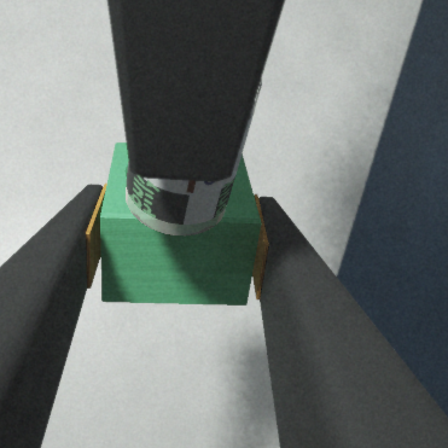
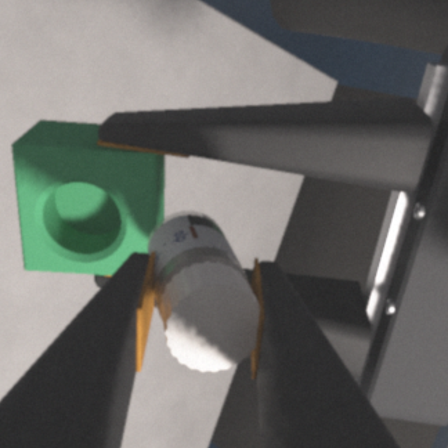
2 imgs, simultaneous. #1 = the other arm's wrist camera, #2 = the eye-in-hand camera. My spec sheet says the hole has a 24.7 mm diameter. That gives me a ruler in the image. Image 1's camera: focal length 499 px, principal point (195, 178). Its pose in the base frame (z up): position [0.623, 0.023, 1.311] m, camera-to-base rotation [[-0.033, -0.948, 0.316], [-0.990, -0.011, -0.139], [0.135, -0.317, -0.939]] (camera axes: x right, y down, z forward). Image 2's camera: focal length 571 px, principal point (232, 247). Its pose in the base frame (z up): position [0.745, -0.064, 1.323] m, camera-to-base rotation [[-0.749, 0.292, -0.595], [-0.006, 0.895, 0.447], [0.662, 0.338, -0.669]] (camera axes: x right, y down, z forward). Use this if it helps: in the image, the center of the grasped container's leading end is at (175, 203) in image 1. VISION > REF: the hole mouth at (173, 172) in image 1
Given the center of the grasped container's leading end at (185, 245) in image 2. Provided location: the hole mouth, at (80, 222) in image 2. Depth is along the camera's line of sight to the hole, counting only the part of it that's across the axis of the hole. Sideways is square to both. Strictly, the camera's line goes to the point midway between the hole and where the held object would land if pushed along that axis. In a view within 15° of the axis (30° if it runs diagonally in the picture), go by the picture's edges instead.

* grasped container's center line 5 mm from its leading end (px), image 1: (178, 188)
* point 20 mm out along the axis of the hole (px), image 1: (177, 110)
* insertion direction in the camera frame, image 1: [-0.08, 0.86, 0.50]
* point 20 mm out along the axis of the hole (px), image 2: (64, 251)
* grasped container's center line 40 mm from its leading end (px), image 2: (208, 309)
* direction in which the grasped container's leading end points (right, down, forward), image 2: [-0.21, -0.38, 0.90]
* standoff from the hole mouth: 10.9 mm
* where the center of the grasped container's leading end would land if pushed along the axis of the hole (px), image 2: (187, 230)
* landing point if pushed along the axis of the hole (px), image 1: (172, 241)
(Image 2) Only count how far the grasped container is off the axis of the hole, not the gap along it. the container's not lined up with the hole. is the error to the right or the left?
to the right
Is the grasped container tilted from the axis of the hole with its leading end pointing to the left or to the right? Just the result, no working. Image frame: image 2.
left
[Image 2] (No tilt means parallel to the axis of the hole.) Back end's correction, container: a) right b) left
b
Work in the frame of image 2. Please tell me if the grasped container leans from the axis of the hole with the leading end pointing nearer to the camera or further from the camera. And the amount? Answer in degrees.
further, 7.6°
